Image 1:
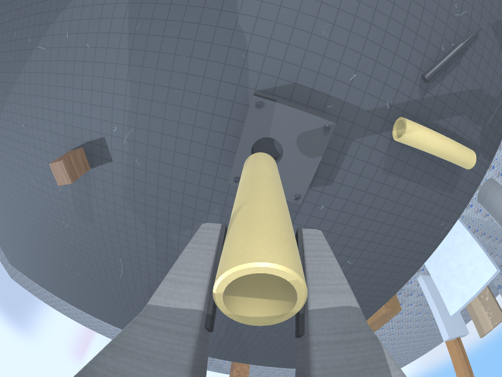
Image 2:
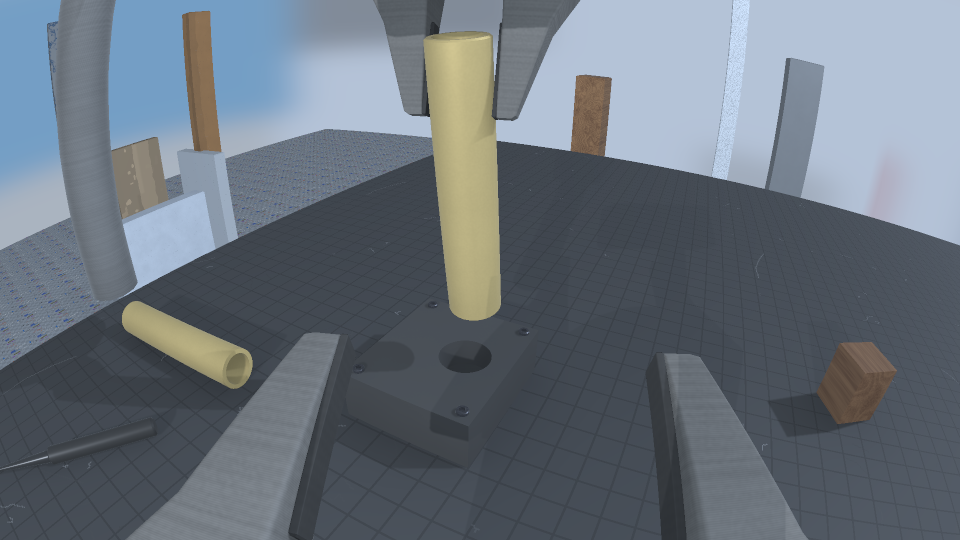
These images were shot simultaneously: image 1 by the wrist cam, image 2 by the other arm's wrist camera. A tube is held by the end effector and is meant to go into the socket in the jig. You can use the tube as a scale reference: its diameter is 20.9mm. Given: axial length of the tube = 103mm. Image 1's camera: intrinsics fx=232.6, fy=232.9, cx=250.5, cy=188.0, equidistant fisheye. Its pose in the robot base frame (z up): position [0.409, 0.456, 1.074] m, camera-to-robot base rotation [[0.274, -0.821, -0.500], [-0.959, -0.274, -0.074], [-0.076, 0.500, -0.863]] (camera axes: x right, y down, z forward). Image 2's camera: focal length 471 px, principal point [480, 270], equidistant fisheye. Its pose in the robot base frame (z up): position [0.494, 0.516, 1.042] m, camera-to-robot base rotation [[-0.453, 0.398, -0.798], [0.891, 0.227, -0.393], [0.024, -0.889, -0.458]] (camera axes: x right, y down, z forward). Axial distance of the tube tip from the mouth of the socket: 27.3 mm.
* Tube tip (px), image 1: [260, 168]
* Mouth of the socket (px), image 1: [267, 152]
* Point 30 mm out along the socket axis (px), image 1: [266, 170]
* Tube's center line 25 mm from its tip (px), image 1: [260, 182]
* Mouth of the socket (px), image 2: [465, 356]
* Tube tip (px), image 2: [475, 303]
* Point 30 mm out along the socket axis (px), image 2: [465, 296]
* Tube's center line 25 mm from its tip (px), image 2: [471, 251]
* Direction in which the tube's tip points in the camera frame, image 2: [0.04, 0.81, 0.59]
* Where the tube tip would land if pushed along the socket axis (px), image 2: [473, 356]
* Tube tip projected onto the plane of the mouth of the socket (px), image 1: [261, 152]
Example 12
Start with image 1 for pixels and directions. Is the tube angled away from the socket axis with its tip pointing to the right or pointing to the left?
Left
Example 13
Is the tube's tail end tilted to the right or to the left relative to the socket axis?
Right
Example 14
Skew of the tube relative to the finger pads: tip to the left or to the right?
Left
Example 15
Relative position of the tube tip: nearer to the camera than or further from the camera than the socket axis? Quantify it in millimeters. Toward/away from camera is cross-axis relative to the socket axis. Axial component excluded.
0.6 mm further
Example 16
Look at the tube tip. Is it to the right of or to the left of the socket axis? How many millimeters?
3.8 mm left
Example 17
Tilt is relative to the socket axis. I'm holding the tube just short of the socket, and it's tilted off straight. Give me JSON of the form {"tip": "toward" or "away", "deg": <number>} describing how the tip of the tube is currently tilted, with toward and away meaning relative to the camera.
{"tip": "away", "deg": 10}
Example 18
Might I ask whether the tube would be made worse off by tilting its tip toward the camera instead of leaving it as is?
No
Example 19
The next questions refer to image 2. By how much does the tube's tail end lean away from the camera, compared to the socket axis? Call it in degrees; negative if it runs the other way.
-9
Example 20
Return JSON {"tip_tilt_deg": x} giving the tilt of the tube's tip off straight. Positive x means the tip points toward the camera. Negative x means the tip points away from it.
{"tip_tilt_deg": -9}
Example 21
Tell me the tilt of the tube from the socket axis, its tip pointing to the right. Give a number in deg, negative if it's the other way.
4
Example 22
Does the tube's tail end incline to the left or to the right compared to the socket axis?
Left
